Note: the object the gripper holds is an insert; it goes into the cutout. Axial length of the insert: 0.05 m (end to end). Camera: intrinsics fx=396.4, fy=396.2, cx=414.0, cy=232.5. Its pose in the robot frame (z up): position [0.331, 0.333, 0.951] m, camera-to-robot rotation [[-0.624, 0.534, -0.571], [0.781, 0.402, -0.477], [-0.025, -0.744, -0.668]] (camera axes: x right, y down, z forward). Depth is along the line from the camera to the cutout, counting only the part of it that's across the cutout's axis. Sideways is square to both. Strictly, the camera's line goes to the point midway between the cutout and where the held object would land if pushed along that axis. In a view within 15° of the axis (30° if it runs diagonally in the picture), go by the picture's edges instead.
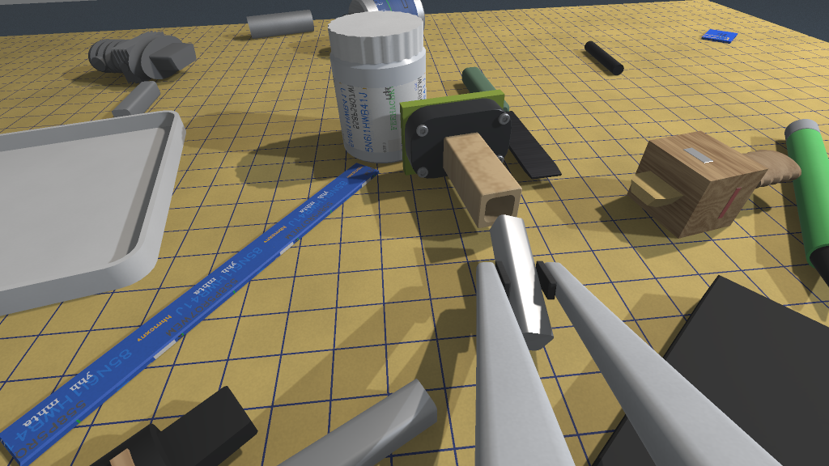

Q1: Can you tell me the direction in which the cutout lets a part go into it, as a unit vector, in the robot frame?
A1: [-0.60, -0.80, 0.00]
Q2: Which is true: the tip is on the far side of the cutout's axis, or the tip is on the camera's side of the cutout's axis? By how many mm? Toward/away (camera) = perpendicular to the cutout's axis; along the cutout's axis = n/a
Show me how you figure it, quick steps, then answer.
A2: Tip at (506, 225), cutout at (499, 208)
Gap along the axis ≈ 8.1 mm
Pushed straight in, it lands at (498, 213)
Its miss has a component of 3.2 px away from the camera
Scale that way ≈ 1.66 px/mm
Offset = 3.2 / 1.66 = 1.9 mm
Final answer: 1.9 mm to the far side
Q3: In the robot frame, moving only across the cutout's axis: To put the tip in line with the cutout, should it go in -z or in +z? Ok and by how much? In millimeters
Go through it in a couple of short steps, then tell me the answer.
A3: Move right ≈ 1.4 mm, along [-0.68, 0.52, 0.52]
Move away from the camera ≈ -1.9 mm, along [-0.41, 0.31, -0.85]
z: 1.4 × 0.52 + -1.9 × -0.85 = 2.3 mm
Final answer: 2.3 mm +z
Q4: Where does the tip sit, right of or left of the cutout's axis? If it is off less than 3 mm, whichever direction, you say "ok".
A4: ok
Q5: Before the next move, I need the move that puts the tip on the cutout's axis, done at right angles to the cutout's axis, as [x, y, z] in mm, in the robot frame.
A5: [-0.2, 0.1, 2.4]
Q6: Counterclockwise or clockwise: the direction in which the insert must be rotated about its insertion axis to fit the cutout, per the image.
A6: counterclockwise
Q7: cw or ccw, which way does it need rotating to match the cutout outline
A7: ccw
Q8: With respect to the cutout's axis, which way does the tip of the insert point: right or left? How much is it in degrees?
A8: 15 degrees right
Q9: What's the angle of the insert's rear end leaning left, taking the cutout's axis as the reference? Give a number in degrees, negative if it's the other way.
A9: 15
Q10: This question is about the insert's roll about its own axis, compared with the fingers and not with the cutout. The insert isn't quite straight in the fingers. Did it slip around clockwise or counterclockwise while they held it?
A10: It slipped around clockwise, 18 degrees.
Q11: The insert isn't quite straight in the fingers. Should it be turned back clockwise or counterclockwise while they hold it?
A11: It should be turned back counterclockwise, 18 degrees.
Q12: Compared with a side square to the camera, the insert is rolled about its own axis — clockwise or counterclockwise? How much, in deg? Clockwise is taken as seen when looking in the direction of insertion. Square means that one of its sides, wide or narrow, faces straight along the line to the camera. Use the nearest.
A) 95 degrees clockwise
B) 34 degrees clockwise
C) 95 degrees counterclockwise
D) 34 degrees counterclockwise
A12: B
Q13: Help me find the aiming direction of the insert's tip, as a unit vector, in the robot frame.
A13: [-0.77, -0.62, 0.11]
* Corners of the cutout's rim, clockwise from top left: (486, 199), (516, 193), (511, 218), (483, 223)
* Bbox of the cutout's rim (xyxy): [483, 193, 516, 223]
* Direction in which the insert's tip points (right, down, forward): [-0.01, -0.75, 0.66]
